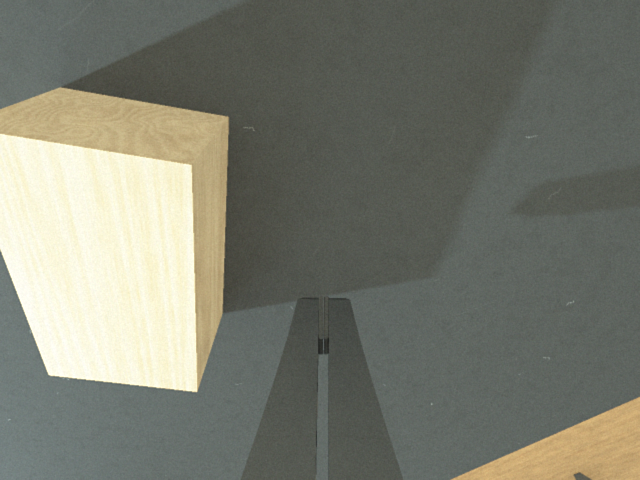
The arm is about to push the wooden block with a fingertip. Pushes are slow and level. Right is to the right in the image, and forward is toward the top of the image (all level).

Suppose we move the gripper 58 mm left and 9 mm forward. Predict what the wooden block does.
It slides along with almost no turn.

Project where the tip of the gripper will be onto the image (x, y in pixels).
[148, 282]

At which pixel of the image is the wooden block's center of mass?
[134, 252]

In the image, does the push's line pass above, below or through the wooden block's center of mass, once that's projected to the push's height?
Through it

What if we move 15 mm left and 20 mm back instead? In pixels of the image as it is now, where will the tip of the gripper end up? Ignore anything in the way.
[283, 342]

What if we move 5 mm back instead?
[323, 316]

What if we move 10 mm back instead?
[324, 325]

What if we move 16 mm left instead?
[276, 304]

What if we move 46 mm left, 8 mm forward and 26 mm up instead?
[158, 348]

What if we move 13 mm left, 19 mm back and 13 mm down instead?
[292, 317]

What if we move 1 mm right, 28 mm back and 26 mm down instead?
[325, 310]
